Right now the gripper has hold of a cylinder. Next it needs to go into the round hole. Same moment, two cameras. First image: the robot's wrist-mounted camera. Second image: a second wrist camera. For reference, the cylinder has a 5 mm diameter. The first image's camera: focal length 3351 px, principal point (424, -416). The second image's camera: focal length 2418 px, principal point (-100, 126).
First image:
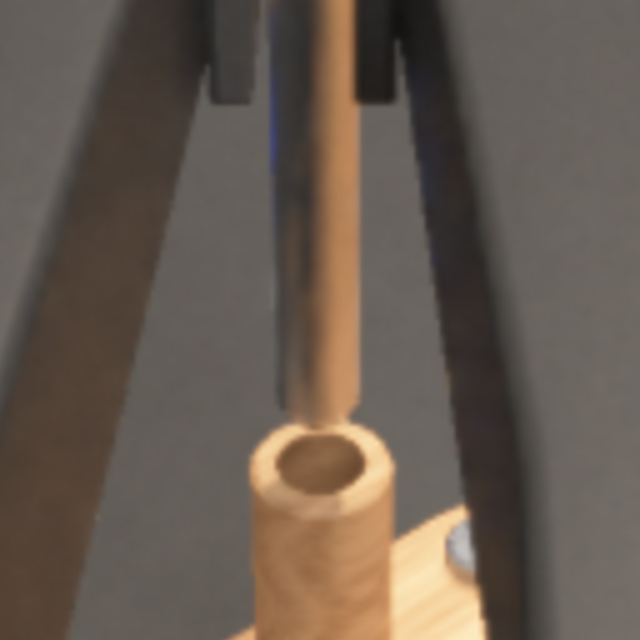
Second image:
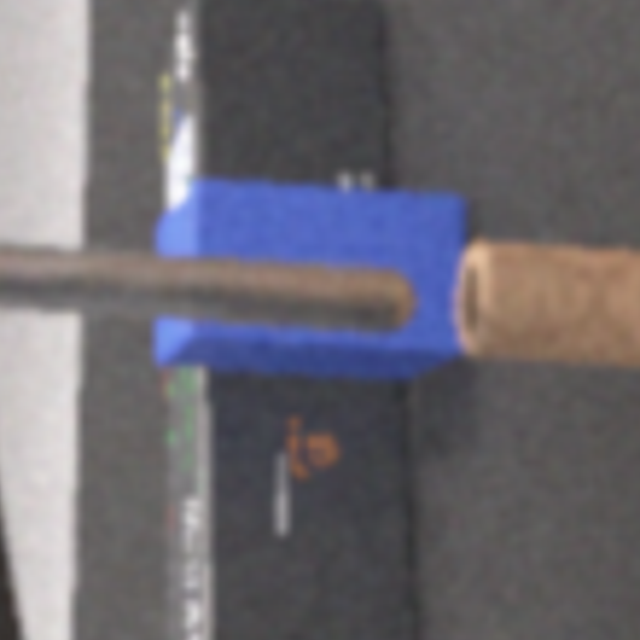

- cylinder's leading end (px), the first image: (318, 418)
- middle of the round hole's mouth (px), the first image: (321, 463)
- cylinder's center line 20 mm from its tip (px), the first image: (315, 148)
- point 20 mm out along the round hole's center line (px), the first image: (316, 199)
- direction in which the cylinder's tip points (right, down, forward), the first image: [-0.01, 0.88, 0.47]
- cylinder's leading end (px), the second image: (416, 303)
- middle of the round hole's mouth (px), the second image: (471, 299)
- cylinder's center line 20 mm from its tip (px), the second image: (149, 285)
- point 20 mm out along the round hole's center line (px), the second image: (205, 283)
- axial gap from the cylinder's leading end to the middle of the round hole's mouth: 4.3 mm
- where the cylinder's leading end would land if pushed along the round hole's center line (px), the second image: (473, 306)
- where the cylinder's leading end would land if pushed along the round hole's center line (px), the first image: (318, 473)

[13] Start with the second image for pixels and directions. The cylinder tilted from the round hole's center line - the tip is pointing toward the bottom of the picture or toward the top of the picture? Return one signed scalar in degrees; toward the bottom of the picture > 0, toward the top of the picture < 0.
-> 0

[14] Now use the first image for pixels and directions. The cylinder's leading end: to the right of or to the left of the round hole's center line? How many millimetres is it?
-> 0.1 mm left
